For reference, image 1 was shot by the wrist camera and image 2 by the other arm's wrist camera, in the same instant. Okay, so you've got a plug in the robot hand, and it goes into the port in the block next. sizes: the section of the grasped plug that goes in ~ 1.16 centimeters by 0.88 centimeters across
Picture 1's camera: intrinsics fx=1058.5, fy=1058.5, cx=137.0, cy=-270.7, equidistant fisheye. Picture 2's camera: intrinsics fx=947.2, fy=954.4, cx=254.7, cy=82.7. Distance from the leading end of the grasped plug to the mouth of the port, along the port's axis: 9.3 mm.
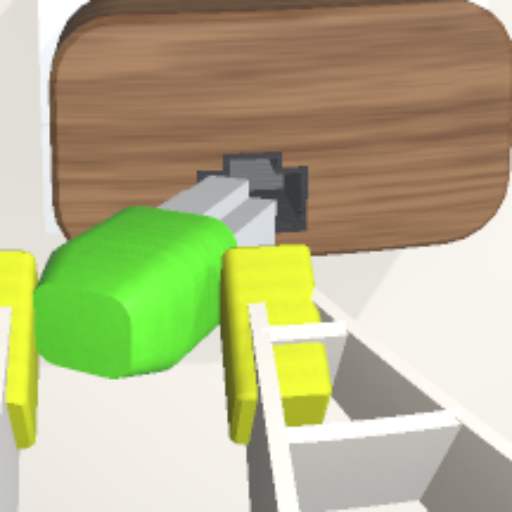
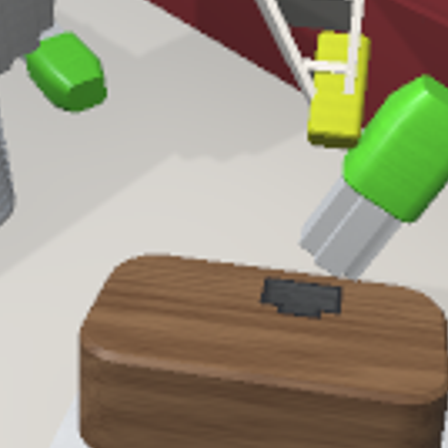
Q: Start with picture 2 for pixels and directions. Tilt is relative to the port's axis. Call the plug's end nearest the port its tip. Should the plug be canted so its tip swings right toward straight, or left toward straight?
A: Right
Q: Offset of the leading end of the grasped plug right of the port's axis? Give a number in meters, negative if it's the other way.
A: 0.0038
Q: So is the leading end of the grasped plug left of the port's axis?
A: no
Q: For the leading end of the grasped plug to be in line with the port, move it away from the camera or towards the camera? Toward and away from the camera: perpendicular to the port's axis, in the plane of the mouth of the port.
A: away
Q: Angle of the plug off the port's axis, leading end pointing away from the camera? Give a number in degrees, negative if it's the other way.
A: 2
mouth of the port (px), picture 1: (252, 202)
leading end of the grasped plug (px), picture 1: (230, 219)
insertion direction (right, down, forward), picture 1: [-0.01, 0.10, 1.00]
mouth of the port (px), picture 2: (302, 295)
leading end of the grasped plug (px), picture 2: (327, 254)
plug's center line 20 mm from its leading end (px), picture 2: (395, 168)
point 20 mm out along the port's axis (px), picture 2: (312, 192)
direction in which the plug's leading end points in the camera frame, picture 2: [-0.53, 0.77, 0.36]
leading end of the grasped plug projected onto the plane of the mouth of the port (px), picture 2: (322, 301)
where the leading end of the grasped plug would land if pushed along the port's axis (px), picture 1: (223, 194)
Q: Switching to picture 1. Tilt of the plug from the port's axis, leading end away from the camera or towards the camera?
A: away
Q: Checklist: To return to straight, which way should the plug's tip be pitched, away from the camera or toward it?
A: The tip should be pitched 10° toward the camera.
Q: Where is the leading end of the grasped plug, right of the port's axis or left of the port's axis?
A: left
